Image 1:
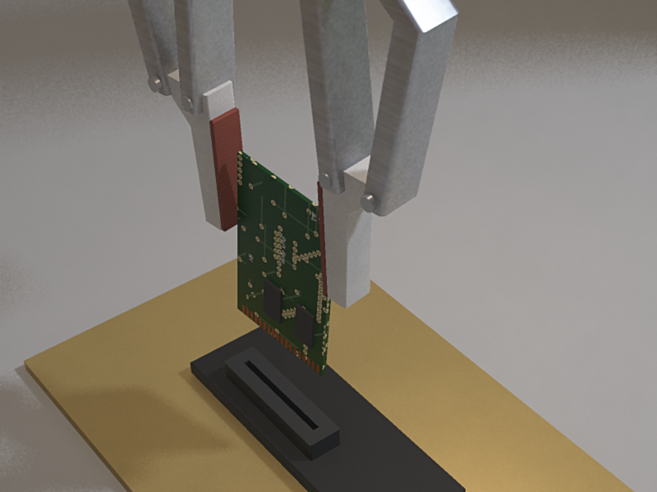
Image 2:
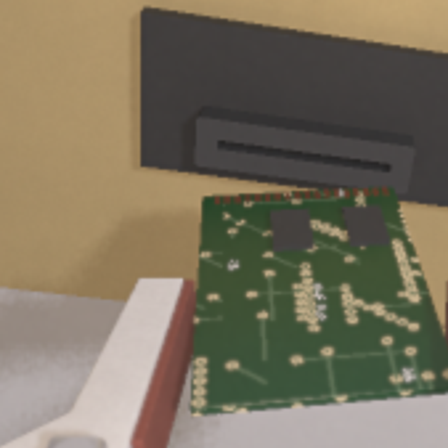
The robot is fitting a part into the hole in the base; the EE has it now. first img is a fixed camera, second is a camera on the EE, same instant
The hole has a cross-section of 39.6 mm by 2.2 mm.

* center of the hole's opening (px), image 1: (280, 394)
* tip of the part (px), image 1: (280, 341)
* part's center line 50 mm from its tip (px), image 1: (284, 225)
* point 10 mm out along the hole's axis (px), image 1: (278, 371)
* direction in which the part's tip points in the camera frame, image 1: [-0.05, 0.72, 0.70]
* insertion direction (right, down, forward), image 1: [0.04, 0.78, 0.62]
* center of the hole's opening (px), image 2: (305, 156)
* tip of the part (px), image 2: (299, 194)
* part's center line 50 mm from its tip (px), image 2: (319, 336)
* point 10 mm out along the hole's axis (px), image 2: (302, 175)
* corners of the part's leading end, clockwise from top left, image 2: (202, 195), (392, 185), (392, 192), (203, 202)
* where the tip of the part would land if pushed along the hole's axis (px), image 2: (306, 149)
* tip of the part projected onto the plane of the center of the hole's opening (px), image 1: (284, 391)
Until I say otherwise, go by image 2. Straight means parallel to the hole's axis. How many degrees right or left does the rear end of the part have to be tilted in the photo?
7° left.
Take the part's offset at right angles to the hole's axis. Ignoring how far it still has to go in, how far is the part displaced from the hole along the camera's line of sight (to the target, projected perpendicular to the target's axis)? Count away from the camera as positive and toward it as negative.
-2 mm
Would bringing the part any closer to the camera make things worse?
Yes
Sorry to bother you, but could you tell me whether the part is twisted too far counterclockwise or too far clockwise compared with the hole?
Counterclockwise
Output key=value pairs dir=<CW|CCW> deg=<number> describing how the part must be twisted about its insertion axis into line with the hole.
dir=CW deg=8
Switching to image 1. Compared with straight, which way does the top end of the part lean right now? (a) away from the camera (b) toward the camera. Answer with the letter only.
b
